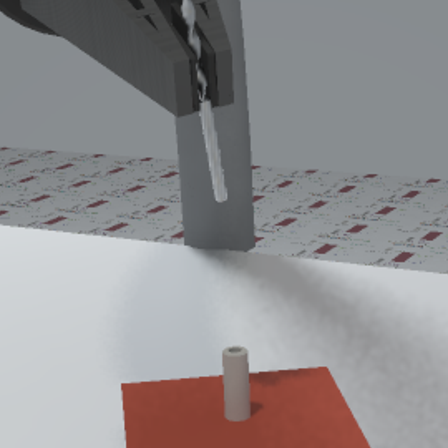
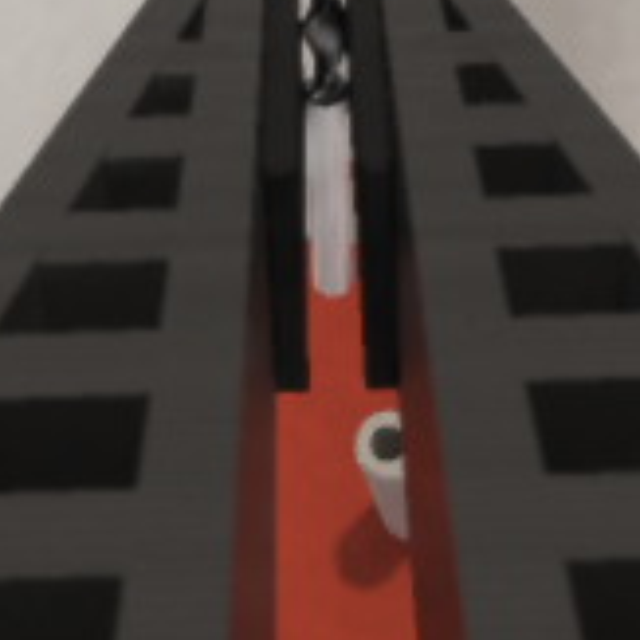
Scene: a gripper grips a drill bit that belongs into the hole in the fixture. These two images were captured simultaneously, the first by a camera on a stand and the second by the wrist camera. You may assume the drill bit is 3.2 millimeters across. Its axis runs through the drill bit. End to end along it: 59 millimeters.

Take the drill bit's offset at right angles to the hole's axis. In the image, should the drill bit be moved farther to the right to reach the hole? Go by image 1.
Yes

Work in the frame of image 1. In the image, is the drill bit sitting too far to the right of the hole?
No

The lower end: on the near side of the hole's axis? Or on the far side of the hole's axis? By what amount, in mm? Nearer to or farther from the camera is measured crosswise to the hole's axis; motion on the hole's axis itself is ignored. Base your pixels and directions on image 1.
far side, 2 mm

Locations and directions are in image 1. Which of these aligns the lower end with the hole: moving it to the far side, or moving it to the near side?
near side

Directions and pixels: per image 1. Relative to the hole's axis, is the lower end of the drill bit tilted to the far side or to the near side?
far side

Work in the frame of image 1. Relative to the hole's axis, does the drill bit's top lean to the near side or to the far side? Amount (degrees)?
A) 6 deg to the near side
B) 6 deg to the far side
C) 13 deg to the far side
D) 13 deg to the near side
A

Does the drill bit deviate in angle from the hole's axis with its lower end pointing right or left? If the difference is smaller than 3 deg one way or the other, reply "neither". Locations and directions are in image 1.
right
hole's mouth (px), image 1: (234, 350)
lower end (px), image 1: (221, 199)
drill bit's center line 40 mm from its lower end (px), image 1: (194, 45)
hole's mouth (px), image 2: (387, 443)
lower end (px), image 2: (332, 280)
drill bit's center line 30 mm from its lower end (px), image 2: (324, 55)
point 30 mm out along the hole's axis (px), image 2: (340, 318)
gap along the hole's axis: 41 mm
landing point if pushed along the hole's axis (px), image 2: (399, 462)
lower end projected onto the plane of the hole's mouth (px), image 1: (228, 348)
